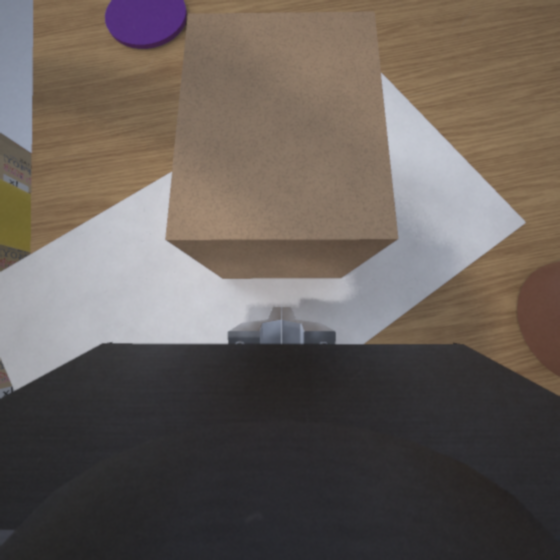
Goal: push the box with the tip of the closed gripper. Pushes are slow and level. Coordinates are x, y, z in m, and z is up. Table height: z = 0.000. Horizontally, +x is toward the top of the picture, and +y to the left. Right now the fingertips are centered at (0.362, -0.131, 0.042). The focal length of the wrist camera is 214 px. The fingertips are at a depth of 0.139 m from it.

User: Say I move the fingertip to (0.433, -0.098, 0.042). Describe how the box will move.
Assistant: It slides, and turns clockwise by about 20° (seen from above).
